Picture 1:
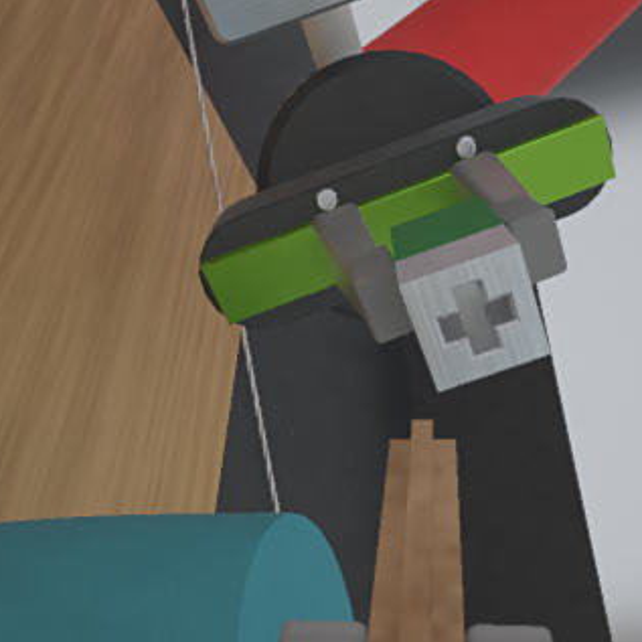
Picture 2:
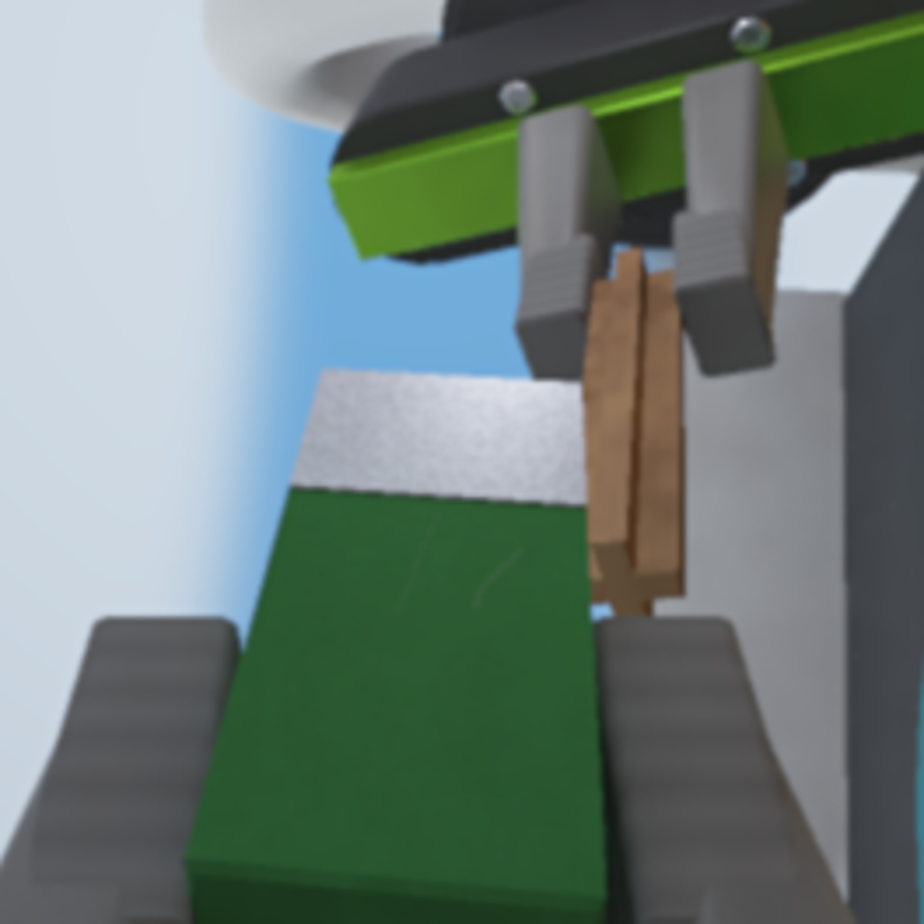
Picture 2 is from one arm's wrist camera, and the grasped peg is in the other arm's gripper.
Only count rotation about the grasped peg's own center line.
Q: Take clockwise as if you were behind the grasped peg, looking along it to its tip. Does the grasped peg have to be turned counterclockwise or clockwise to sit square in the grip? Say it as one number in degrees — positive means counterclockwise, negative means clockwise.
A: -3
